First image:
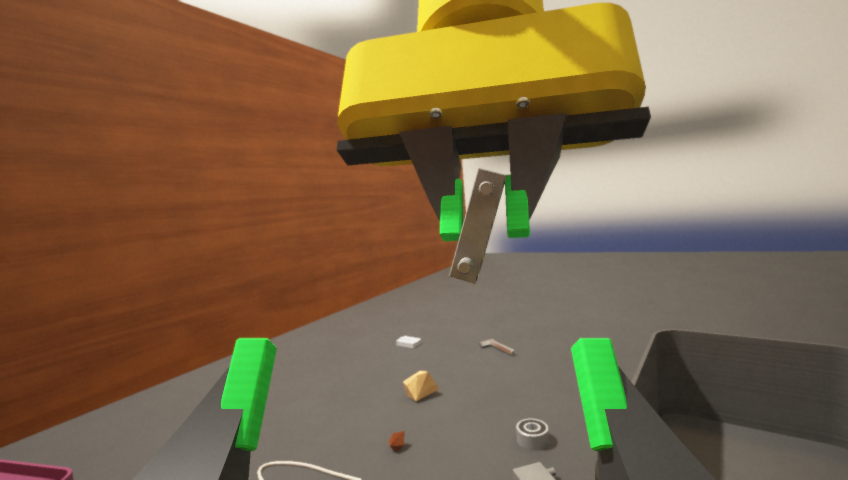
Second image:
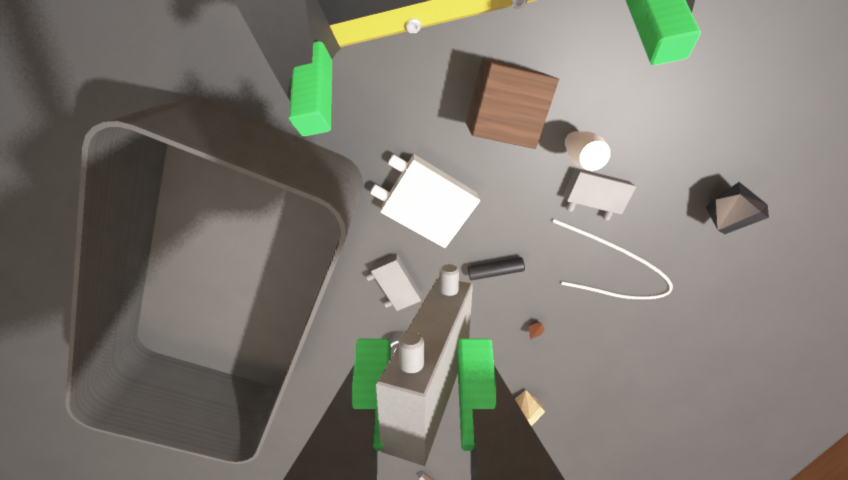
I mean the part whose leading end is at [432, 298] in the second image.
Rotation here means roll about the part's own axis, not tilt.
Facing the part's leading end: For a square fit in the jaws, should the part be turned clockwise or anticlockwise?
anticlockwise

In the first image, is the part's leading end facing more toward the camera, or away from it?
toward

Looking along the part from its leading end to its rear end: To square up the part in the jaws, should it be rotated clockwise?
no
